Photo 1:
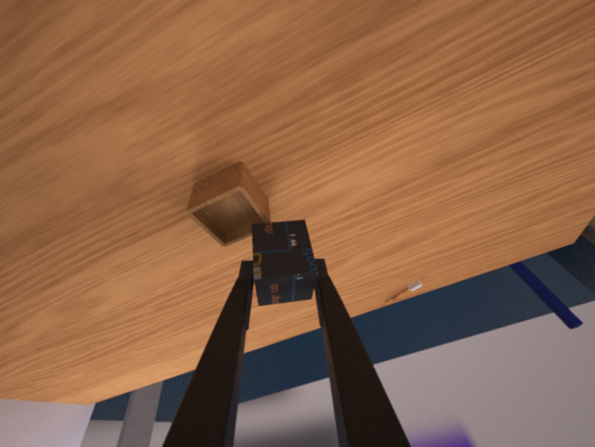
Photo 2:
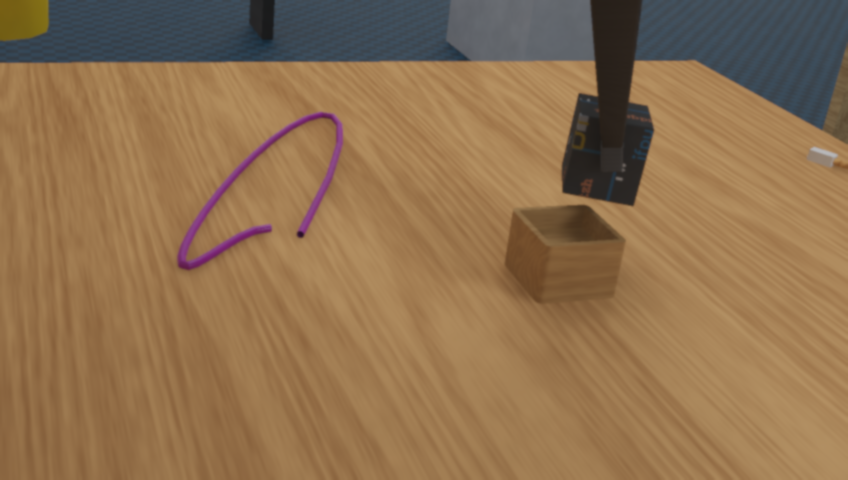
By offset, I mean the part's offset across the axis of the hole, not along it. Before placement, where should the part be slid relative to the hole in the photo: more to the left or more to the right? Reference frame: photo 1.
It should be slid more to the left.
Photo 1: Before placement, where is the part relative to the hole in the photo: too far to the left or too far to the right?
It's too far to the right.
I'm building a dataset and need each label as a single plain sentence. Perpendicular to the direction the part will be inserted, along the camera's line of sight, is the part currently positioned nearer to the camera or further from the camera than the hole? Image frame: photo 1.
It is positioned further from the camera.
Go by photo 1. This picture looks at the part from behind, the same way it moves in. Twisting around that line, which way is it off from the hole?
Clockwise.
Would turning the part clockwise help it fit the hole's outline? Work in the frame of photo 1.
No.
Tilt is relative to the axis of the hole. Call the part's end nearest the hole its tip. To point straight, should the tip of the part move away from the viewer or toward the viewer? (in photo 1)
away
